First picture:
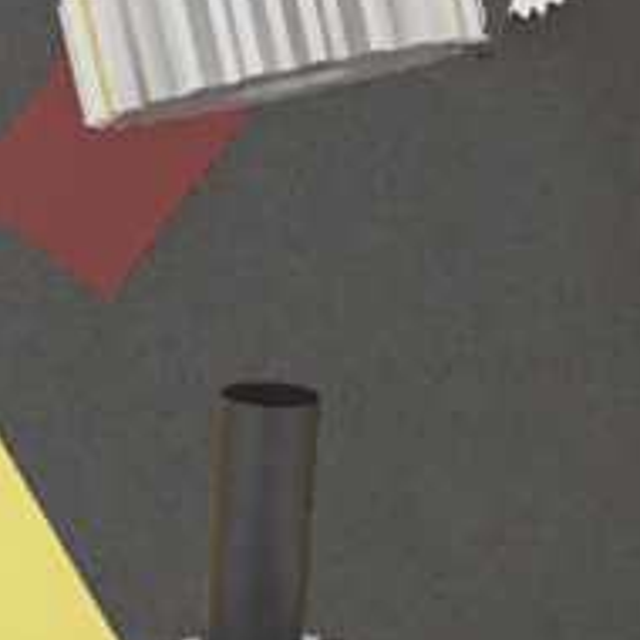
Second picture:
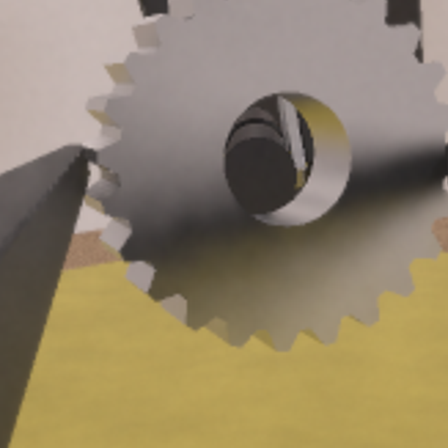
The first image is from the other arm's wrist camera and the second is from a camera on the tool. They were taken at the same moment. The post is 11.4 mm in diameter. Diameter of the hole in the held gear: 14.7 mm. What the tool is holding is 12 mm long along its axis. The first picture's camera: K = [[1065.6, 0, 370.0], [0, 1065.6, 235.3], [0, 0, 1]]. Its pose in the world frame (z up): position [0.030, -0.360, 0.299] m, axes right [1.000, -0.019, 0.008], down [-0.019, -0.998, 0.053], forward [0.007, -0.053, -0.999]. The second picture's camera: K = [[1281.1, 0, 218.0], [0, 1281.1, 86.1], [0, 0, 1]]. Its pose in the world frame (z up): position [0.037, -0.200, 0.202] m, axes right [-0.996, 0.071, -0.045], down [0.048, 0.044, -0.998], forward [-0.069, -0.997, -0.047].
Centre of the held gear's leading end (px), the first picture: [290, 84]
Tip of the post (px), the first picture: [270, 394]
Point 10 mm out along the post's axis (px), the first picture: [276, 306]
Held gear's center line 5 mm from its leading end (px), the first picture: [279, 37]
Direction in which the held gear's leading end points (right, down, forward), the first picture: [0.21, 0.97, 0.08]
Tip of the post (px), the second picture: [258, 176]
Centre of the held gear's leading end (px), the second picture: [255, 153]
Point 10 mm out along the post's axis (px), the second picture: [258, 181]
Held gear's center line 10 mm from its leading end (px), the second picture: [282, 157]
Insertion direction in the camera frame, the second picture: [0.03, 0.00, 1.00]
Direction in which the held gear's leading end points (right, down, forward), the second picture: [-0.26, 0.00, 0.96]
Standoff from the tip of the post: 34.4 mm
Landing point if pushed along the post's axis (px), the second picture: [254, 139]
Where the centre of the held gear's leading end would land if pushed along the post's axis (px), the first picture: [268, 406]

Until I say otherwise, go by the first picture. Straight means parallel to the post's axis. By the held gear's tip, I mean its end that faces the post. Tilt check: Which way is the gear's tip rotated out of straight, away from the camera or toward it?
The tip is rotated 1.9° toward the camera.

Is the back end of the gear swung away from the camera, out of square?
Yes

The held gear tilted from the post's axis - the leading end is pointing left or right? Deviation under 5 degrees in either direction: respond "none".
Right

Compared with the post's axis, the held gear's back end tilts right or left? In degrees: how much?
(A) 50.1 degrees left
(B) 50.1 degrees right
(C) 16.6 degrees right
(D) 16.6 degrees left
D

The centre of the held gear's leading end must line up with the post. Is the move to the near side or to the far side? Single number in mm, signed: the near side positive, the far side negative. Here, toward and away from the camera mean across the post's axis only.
-5.3

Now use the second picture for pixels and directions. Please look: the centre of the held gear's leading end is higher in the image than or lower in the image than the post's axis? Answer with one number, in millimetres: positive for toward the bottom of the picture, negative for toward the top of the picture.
-5.3

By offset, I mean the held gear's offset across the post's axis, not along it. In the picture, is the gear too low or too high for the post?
It's too high in the picture.

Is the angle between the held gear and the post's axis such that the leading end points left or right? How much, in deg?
Left, 16.7 degrees

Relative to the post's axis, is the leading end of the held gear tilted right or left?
Left
